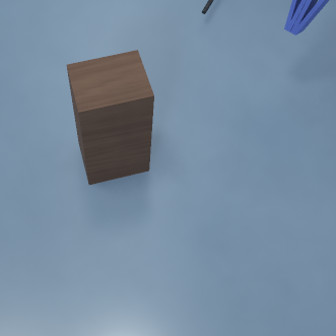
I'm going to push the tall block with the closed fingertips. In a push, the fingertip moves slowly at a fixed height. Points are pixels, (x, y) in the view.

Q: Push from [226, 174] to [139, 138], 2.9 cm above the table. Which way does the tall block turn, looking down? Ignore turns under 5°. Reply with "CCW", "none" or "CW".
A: none
